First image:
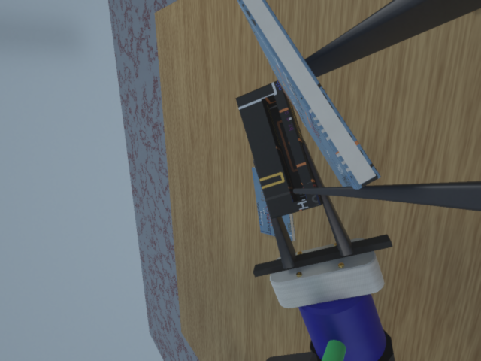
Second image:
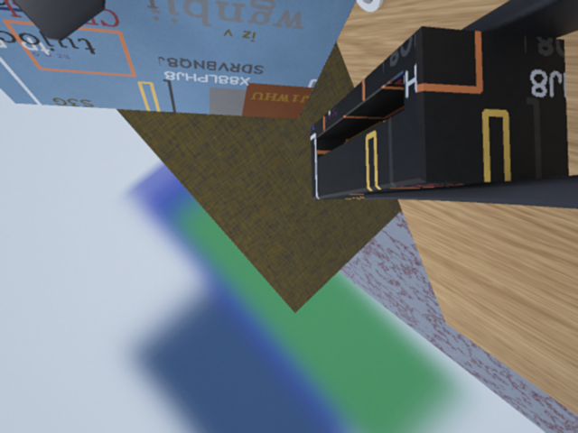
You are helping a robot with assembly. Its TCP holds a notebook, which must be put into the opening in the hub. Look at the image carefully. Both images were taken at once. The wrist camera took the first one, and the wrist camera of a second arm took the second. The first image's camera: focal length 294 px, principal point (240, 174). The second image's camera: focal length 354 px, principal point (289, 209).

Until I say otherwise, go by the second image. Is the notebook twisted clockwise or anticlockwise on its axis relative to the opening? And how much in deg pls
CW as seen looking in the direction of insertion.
13° anticlockwise
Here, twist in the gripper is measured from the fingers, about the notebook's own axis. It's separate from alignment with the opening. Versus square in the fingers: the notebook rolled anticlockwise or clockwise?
Anticlockwise
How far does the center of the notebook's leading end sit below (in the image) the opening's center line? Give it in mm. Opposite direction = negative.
-24.3
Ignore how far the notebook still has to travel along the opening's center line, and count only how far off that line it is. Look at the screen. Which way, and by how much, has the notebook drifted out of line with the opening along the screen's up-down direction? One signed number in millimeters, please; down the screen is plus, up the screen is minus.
-24.3 mm
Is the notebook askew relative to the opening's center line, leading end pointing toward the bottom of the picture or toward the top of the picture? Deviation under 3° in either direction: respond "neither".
neither
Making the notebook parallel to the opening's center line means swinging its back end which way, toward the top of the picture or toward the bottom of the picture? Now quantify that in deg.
1° down
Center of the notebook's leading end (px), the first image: (316, 134)
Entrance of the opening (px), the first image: (283, 147)
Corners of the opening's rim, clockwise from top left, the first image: (261, 98), (273, 94), (306, 198), (293, 202)
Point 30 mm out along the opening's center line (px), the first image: (274, 140)
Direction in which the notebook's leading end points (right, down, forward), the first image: [0.30, 0.04, 0.95]
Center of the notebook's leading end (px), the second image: (323, 57)
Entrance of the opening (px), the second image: (345, 128)
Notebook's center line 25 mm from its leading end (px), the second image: (255, 51)
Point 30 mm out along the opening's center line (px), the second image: (265, 126)
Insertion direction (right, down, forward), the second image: [0.98, -0.02, 0.21]
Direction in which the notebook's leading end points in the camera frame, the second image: [0.98, 0.00, 0.22]
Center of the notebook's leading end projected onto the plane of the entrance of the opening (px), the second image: (345, 59)
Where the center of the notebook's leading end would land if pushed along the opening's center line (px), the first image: (317, 136)
